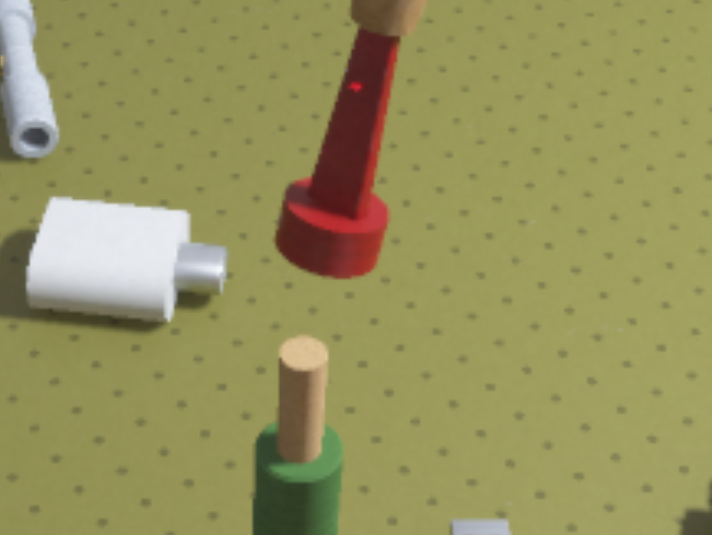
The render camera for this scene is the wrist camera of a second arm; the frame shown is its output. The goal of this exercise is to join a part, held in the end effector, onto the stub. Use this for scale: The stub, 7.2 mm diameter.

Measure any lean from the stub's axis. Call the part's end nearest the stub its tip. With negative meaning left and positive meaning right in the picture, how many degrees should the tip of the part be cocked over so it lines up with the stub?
9°
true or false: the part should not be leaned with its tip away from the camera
false
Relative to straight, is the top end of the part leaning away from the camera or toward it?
It leans 11 degrees away from the camera.
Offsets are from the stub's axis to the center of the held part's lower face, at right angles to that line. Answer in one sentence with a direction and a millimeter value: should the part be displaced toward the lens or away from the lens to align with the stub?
It should be displaced 20.1 mm toward the lens.
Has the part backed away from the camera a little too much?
Yes
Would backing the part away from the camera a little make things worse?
Yes
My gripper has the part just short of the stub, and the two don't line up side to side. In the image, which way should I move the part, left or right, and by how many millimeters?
Left, 2.5 mm
